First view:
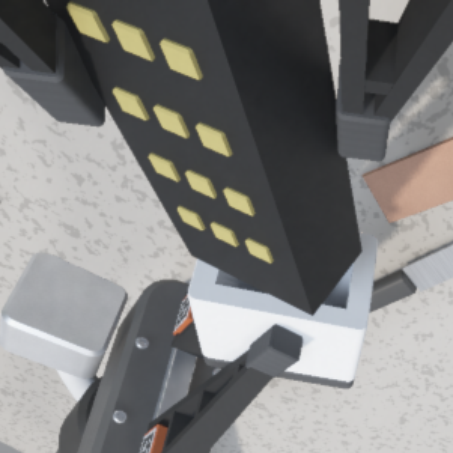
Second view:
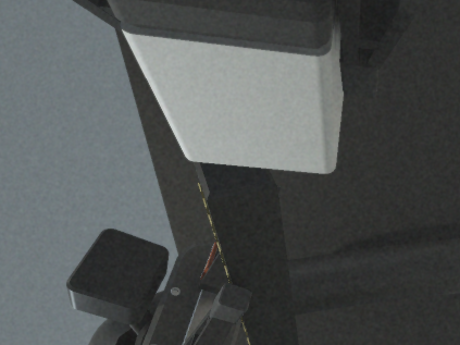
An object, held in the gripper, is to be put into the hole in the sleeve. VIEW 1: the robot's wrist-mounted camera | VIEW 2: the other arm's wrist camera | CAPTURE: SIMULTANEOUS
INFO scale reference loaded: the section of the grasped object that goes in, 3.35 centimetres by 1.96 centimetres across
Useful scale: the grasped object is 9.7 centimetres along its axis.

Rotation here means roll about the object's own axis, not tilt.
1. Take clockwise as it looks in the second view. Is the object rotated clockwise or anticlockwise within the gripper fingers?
Anticlockwise
